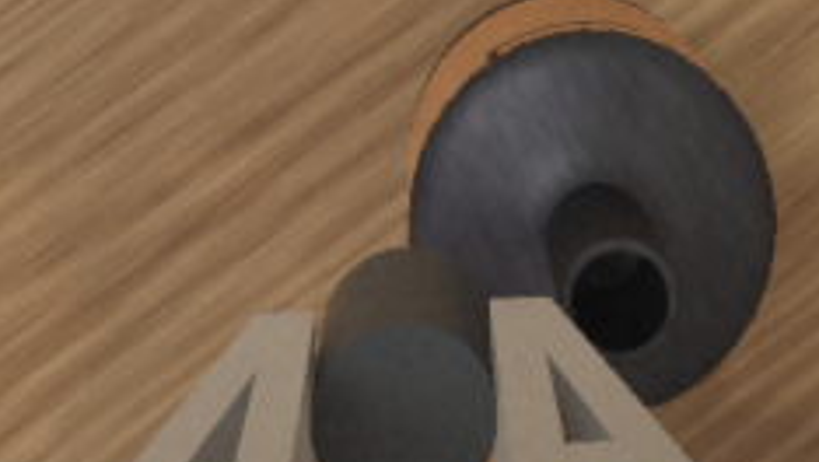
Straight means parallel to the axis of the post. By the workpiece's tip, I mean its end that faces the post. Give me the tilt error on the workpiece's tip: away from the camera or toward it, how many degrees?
Toward the camera, 2°
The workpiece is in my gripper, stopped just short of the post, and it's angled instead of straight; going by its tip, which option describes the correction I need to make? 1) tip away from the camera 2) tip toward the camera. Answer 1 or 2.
1
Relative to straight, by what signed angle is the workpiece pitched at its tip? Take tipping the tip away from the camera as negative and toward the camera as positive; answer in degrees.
+2°
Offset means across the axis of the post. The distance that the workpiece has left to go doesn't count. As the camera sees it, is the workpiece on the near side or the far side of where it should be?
the near side
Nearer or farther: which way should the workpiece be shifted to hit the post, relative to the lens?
Farther
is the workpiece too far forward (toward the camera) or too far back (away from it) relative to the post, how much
too far forward, 3.2 mm
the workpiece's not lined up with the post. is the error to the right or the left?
to the left
